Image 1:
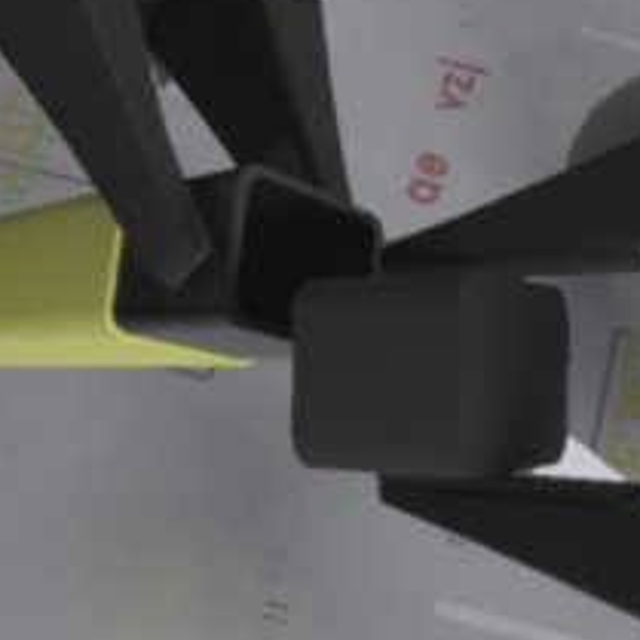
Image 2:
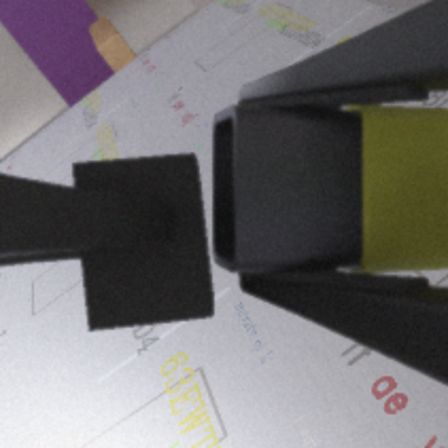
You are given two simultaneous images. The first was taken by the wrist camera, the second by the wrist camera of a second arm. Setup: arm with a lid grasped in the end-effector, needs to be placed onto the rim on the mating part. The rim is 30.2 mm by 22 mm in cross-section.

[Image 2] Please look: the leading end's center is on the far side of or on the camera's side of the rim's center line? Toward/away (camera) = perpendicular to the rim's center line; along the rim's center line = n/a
Far side

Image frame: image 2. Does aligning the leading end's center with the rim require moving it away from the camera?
No

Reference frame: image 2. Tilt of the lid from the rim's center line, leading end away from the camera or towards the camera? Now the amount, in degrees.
1 degree away

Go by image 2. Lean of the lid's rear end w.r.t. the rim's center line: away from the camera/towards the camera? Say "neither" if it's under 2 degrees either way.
neither

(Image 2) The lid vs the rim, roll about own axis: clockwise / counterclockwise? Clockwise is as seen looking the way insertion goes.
Counterclockwise

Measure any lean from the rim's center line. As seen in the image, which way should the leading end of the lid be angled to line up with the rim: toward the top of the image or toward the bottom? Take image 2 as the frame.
bottom
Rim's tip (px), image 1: [310, 266]
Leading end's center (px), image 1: [363, 374]
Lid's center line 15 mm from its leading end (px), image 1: [456, 375]
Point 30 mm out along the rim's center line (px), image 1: [497, 250]
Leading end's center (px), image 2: [196, 237]
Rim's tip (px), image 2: [223, 189]
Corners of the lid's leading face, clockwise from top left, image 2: [197, 147], [217, 318], [195, 314], [179, 170]
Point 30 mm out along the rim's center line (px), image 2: [62, 189]
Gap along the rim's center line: 2.9 mm
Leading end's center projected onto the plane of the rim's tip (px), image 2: [210, 237]
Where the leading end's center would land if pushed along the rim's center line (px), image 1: [347, 374]
